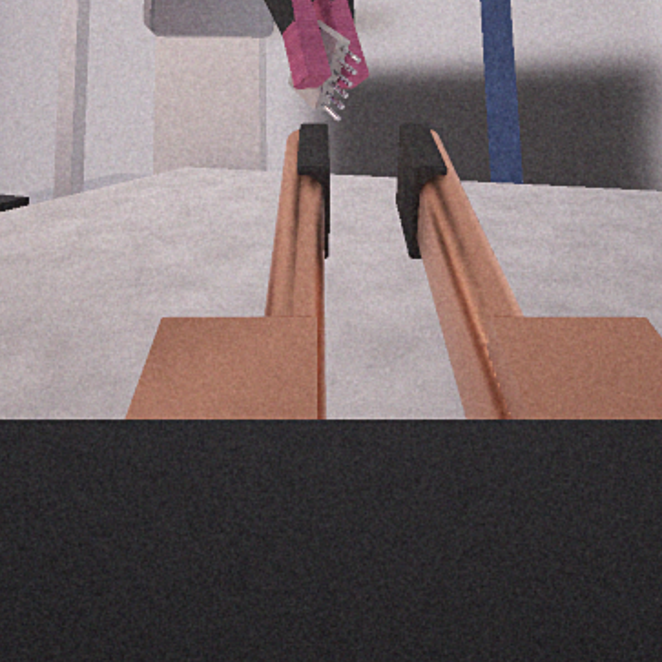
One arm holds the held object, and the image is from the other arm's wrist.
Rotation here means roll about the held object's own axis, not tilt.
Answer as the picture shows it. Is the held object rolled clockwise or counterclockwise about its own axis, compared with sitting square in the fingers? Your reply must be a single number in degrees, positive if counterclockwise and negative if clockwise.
-5

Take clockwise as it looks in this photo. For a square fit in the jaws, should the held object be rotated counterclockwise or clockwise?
counterclockwise
